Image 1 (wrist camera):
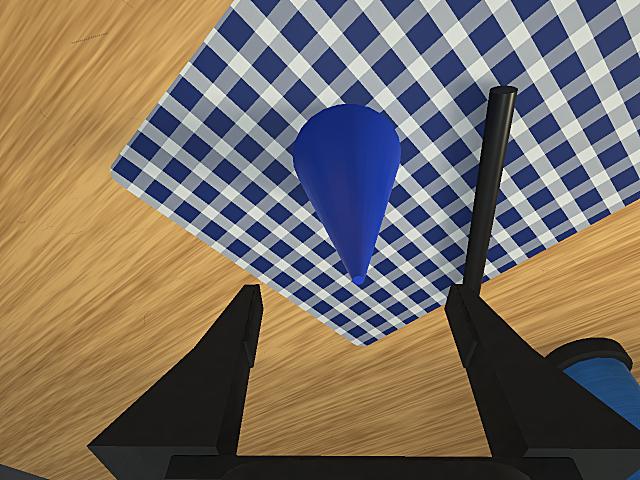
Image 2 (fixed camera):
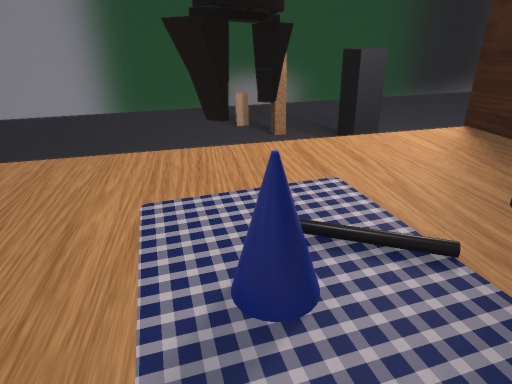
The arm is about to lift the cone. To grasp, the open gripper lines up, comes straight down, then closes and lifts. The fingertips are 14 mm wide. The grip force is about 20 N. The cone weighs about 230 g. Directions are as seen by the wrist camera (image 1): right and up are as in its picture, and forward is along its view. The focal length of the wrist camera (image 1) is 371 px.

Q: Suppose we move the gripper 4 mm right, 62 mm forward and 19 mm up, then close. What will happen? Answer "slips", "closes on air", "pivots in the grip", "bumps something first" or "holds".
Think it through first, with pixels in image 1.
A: Open fingertips: (286, 245) and (415, 244)
Their height above the table: 104 mm
Way in: clear.
The fingers overlap it by 29 mm from their tips.
Width at the pads: 21 mm
Once gripped, the pads press on it about 15° from head-on.
Weight: about 230 g
Center of mass: (348, 181), 1 mm horizontally from the middle of where it's gripped
The pads can hold that.
Answer: holds

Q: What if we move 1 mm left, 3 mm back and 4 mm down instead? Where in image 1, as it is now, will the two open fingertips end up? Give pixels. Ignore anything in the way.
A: (256, 308) and (446, 307)

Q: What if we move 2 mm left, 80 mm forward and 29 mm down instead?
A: (279, 324) and (398, 324)

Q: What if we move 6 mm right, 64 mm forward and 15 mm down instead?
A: (290, 306) and (418, 306)

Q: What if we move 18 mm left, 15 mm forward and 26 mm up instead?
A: (224, 229) and (392, 228)

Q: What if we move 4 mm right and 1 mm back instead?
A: (271, 296) and (457, 296)

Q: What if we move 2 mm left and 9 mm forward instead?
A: (260, 293) and (435, 292)

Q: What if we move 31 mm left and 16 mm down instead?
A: (182, 339) and (366, 338)
